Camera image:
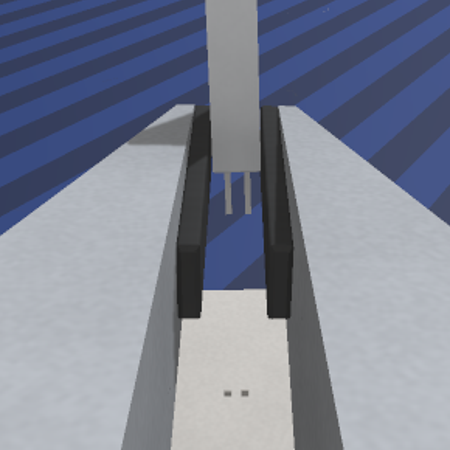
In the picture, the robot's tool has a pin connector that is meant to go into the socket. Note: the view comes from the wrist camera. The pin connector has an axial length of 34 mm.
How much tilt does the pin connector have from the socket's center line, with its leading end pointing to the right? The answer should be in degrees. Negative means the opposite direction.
2
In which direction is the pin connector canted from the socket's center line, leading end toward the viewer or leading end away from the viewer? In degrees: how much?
6° toward
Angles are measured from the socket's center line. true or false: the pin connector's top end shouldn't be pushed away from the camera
true
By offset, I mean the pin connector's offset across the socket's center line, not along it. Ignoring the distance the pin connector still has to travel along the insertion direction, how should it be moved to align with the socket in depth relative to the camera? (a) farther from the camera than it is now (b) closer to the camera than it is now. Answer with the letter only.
a
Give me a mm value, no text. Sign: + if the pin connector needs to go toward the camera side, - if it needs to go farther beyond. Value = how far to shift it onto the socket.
-0.7
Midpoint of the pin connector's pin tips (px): (238, 212)
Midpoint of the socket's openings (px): (236, 393)
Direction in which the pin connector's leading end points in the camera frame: [0.02, 0.95, 0.30]
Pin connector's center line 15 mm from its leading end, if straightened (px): (239, 108)
